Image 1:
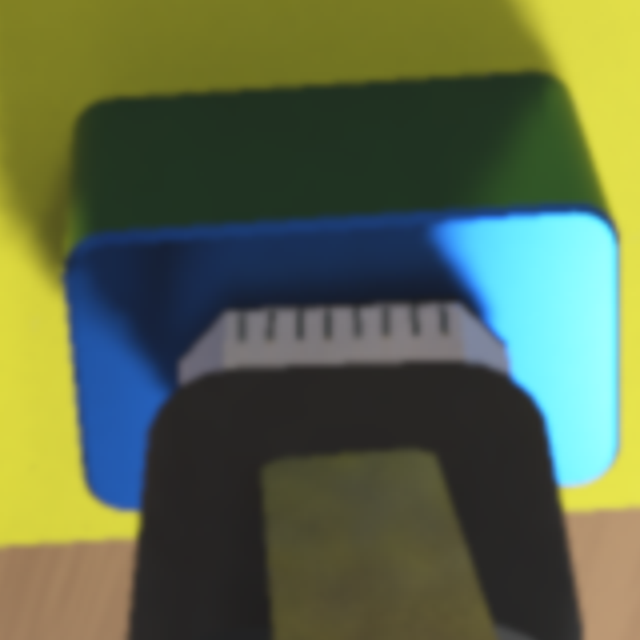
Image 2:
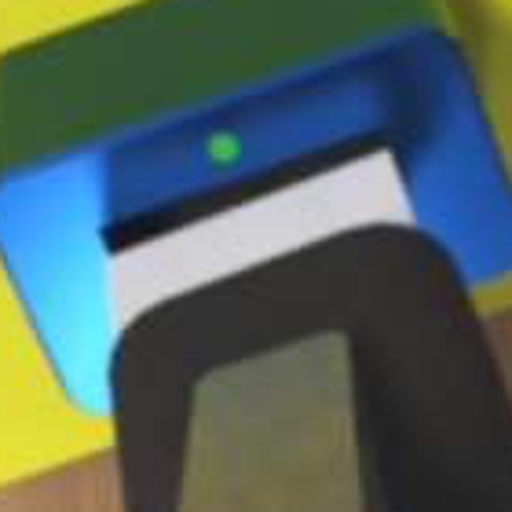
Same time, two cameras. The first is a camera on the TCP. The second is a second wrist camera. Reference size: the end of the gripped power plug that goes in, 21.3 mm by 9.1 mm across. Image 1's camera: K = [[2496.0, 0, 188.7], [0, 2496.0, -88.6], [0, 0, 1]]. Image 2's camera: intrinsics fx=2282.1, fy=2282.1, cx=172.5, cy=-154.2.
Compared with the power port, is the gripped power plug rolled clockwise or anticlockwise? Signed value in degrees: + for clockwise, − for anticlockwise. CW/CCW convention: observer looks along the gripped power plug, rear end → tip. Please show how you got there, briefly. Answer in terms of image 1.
Across its tip, its midline runs from (181, 372) to (509, 361)
Matched to the power port, that would run from (181, 372) to (509, 361)
So it's rolled about 0°
Final answer: 0
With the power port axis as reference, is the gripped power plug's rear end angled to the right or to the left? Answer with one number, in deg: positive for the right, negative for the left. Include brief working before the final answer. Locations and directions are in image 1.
Tip at (345, 366)
10 mm back along its center line: (348, 454)
If it were straight, that would be at (356, 458)
The difference has a component of 8.0 px to the left
At about 16.34 px/mm, that's 8.0 / 16.34 = 0.5 mm
Its rear end leans asin(0.5 / 10) = 3° that way, so its tip points to the right
Final answer: -3
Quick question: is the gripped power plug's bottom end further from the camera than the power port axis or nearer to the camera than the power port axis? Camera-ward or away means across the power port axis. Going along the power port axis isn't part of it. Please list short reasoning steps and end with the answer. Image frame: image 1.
Image 1: tip at (345, 366), power port at (344, 364)
Image 2: tip at (267, 253), power port at (260, 229)
Let g be the gap along the axis, d the offset away from image 1's camera, and s the offset to the right in image 1
s ≈ 0.0 mm
In image 1 it looks 0.1 mm out along the axis: 0.55 g + 0.83 d = 0.1
In image 2 it looks 1.7 mm out along the axis: 0.54 g - 0.81 d + 0.23 s = 1.7
Solving: g = 1.7 mm, d = -1.0 mm
Final answer: Nearer
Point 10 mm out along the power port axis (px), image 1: (355, 455)
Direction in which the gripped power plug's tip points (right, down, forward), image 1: [0.04, -0.37, 0.93]
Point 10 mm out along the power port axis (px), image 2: (272, 310)
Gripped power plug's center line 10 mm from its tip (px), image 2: (288, 336)
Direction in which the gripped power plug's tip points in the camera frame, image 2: [-0.11, -0.39, 0.91]
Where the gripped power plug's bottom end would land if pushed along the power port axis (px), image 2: (265, 240)
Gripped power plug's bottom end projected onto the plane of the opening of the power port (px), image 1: (343, 352)
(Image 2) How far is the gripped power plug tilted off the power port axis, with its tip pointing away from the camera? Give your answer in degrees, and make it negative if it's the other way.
-1
